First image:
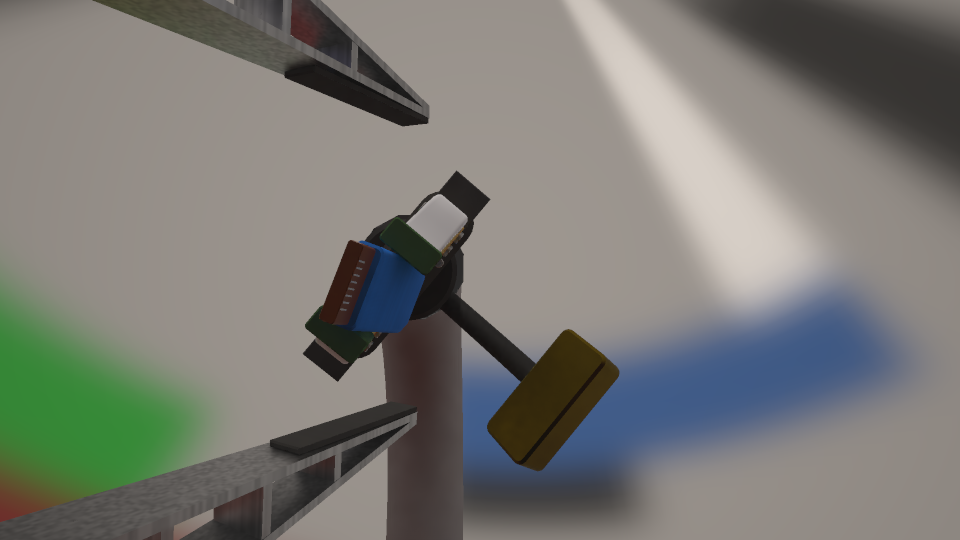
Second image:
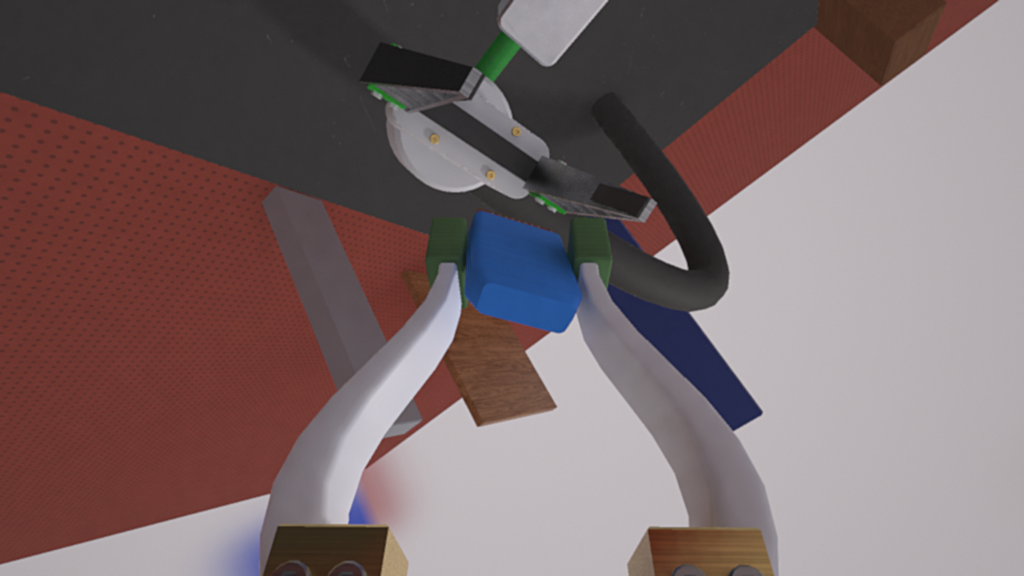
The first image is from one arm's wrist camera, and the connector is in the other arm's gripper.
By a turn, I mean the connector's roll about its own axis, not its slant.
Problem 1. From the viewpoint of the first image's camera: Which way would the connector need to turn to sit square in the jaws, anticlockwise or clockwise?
clockwise
